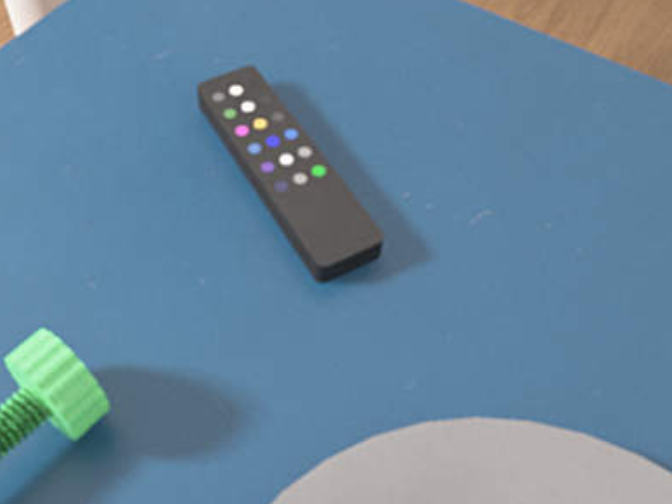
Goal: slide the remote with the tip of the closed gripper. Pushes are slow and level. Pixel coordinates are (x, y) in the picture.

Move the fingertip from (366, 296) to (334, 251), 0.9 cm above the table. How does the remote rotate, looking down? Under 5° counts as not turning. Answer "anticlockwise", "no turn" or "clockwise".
no turn
